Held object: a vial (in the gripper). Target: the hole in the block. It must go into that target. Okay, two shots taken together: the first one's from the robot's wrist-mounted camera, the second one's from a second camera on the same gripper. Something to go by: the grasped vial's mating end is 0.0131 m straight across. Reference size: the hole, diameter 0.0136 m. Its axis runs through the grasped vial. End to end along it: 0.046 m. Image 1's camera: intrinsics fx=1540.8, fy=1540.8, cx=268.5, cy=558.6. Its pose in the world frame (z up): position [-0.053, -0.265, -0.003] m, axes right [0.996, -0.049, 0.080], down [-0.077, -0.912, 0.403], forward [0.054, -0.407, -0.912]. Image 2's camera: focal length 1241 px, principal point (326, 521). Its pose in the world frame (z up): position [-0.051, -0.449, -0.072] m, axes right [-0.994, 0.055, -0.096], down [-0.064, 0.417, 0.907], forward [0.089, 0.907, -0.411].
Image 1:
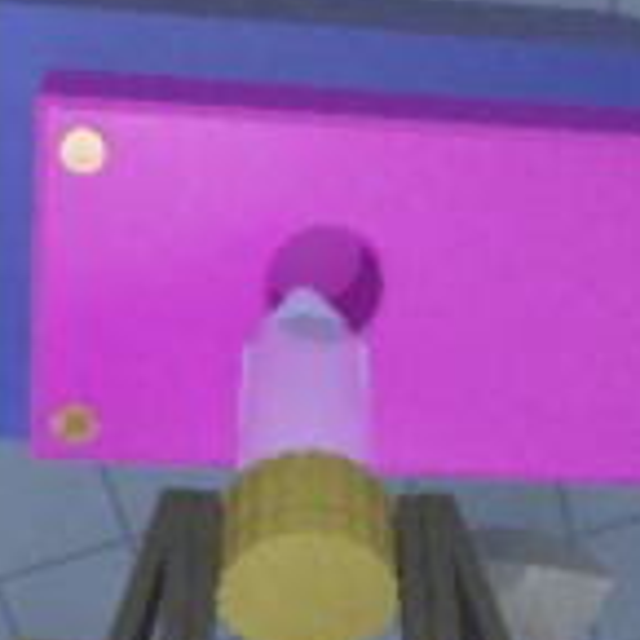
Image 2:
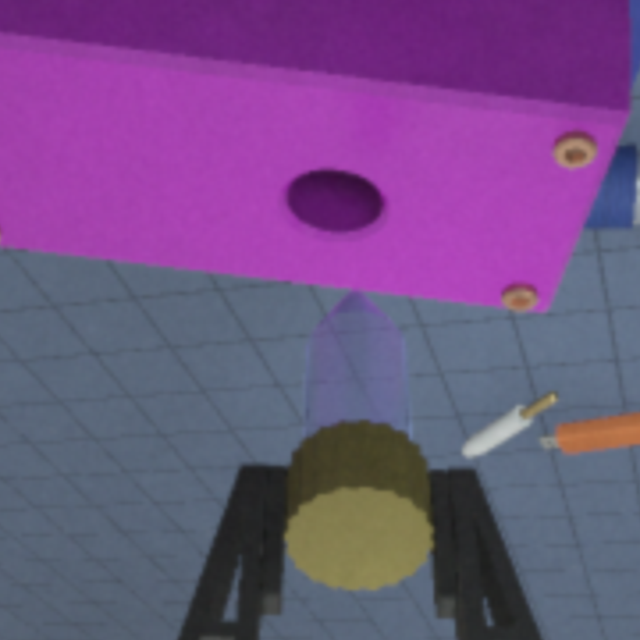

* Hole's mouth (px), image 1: (327, 290)
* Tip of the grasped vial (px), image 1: (303, 299)
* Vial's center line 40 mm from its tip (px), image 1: (307, 554)
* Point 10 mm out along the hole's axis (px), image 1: (337, 311)
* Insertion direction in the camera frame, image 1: [-0.08, -0.40, 0.91]
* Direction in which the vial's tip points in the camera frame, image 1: [0.01, -0.70, 0.71]
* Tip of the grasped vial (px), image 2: (355, 300)
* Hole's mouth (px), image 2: (333, 207)
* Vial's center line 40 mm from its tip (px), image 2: (358, 505)
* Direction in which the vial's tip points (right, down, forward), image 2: [0.01, -0.70, 0.71]
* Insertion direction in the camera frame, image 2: [0.10, -0.91, 0.41]
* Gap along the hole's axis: 13.4 mm
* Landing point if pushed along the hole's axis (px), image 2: (363, 220)
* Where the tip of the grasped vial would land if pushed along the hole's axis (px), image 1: (292, 271)
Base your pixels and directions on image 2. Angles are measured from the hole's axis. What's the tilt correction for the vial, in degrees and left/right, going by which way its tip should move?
4° right
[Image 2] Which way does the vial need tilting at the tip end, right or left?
Right
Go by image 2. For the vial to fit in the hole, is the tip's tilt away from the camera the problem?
Yes
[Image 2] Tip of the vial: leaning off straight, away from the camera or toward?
Away
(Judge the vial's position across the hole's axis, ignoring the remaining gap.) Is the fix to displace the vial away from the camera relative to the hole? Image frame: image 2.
No
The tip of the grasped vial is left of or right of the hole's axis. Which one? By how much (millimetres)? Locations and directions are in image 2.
Right, 4.3 mm
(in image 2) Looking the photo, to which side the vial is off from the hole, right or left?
Right
